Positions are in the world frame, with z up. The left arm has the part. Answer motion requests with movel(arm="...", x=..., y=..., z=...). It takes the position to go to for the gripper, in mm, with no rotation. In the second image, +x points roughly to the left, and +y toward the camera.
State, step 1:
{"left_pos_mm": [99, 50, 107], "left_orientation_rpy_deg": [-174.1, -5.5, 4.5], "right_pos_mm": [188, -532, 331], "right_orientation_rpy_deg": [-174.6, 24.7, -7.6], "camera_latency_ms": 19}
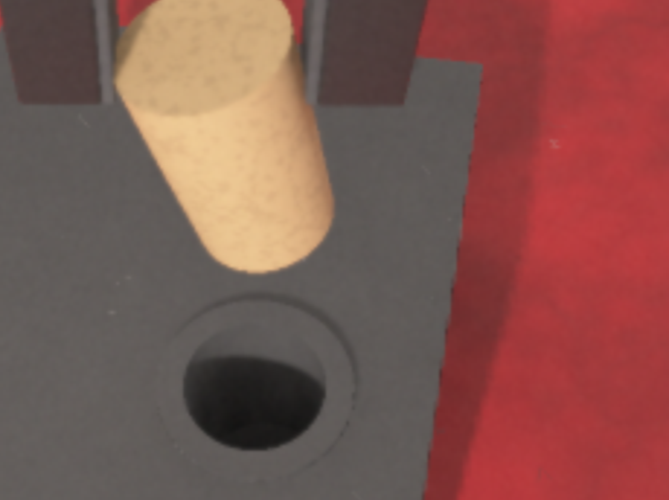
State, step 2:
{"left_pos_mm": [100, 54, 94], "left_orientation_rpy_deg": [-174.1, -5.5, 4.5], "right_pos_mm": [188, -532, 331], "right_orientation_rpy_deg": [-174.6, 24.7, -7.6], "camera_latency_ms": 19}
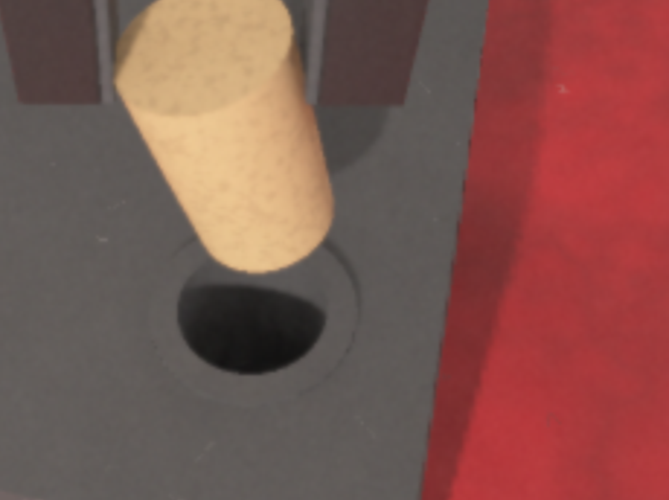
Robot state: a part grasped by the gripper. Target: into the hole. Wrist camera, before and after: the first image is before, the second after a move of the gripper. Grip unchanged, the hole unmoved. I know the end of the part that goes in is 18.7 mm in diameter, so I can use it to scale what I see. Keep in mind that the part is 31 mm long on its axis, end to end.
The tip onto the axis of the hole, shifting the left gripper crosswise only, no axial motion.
movel(arm="left", x=102, y=61, z=94)

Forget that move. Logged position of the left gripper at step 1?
[99, 50, 107]

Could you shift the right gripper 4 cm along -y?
movel(arm="right", x=188, y=-572, z=331)

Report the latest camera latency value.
19 ms
